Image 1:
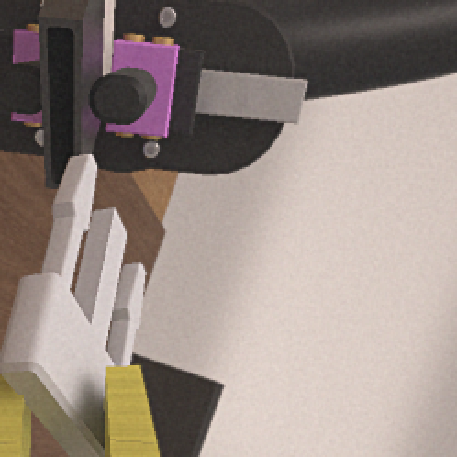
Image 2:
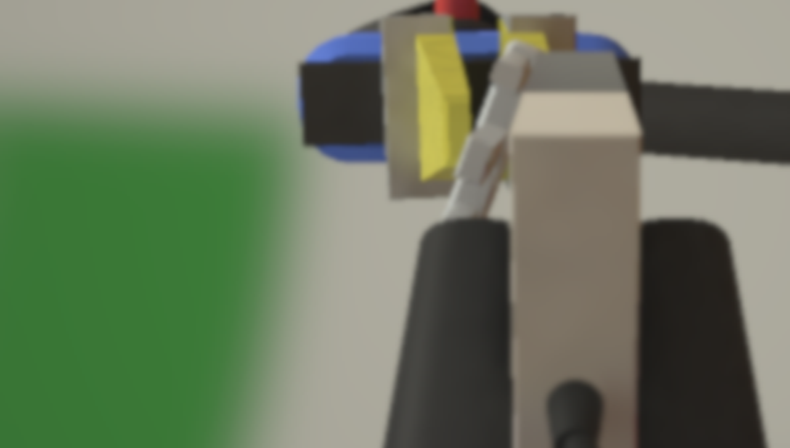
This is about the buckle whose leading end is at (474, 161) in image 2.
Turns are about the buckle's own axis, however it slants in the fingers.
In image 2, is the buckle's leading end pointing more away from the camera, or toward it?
Toward

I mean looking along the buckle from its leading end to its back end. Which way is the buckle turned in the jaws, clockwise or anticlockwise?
Clockwise

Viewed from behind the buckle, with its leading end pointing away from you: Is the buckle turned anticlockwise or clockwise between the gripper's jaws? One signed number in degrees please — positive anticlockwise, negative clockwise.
+22
